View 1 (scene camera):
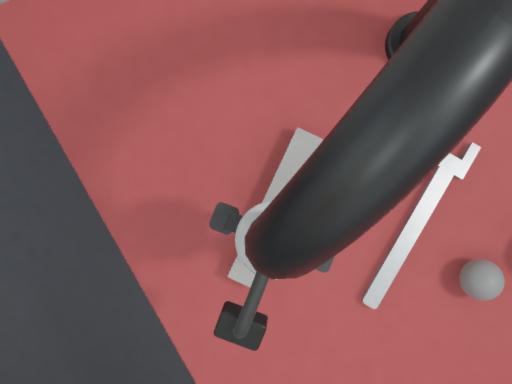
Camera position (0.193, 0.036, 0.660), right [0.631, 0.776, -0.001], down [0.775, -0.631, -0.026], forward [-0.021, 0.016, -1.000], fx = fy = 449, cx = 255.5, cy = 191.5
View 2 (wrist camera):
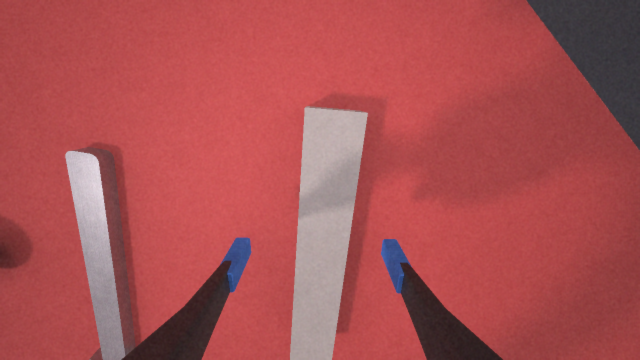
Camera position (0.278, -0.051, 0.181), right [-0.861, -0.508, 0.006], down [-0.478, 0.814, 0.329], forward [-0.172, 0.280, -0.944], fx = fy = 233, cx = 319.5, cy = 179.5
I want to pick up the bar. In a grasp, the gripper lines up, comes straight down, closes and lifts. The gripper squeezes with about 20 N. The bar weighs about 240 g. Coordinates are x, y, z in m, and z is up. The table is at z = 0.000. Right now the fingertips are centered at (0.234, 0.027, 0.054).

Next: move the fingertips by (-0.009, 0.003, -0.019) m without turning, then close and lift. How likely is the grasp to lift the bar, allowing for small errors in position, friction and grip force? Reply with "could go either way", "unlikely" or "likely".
unlikely

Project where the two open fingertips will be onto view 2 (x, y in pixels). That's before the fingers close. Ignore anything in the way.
(267, 238) and (383, 239)
